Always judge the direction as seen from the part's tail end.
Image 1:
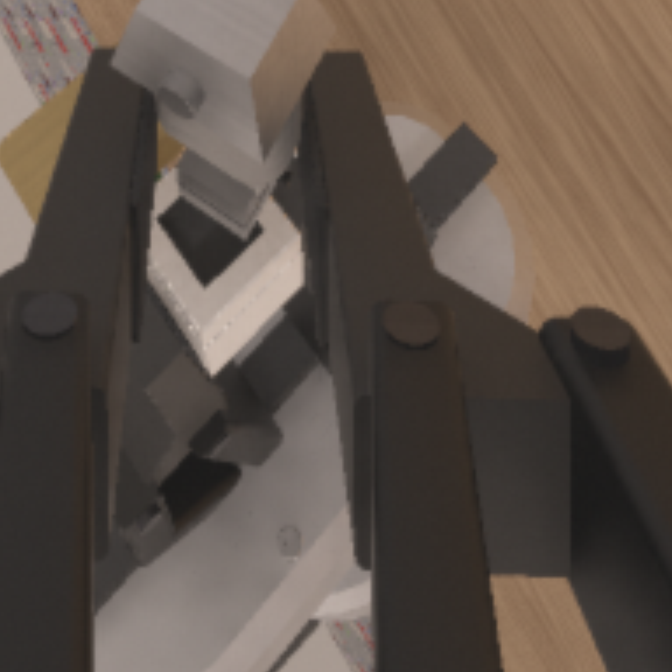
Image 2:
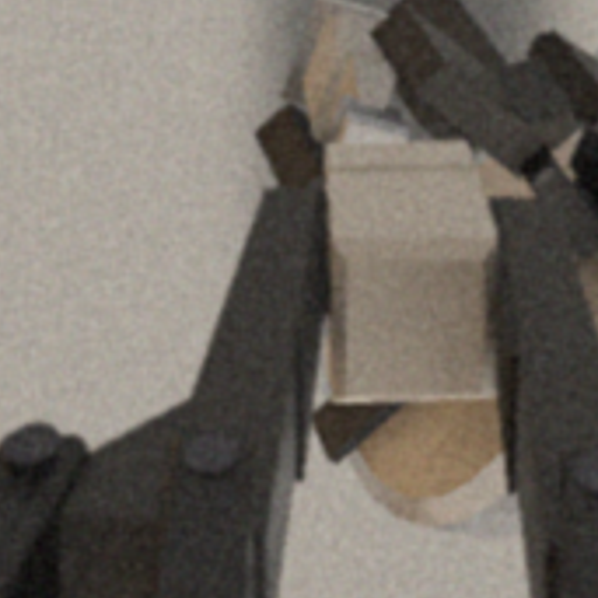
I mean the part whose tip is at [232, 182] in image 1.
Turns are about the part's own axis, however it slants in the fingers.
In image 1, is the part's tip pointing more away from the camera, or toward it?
away
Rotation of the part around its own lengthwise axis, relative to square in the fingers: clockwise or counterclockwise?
clockwise
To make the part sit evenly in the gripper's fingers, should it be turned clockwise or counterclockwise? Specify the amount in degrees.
counterclockwise, 32 degrees
